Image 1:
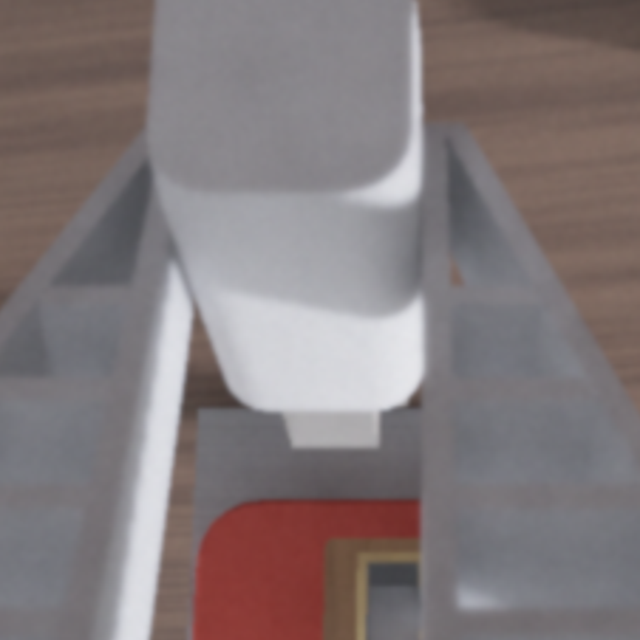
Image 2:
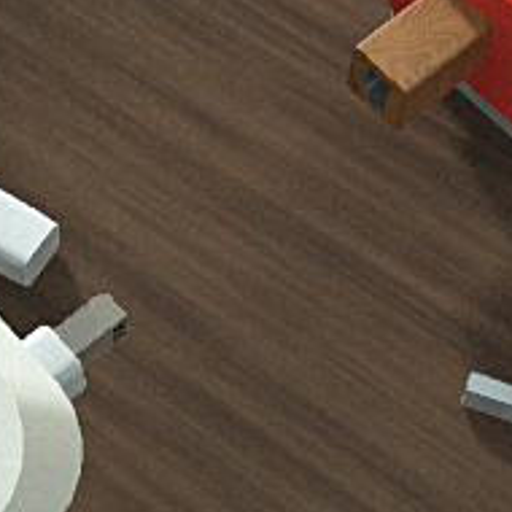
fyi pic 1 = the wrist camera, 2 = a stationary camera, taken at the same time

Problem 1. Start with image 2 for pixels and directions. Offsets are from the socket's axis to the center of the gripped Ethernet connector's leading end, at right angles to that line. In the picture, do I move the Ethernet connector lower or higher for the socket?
Move it higher in the picture.
